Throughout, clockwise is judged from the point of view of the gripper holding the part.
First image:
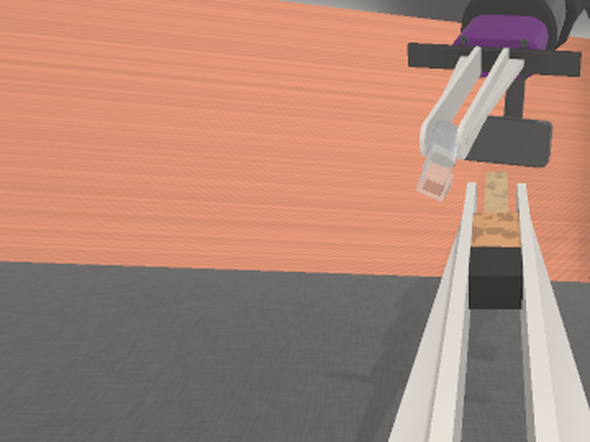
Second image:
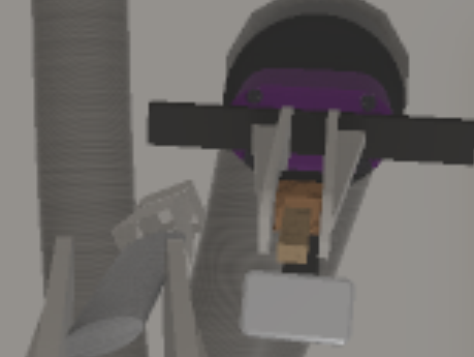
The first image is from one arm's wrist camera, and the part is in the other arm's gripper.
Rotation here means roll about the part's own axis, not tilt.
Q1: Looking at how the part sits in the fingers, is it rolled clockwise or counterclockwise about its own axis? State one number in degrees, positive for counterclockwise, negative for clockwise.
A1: +24.2
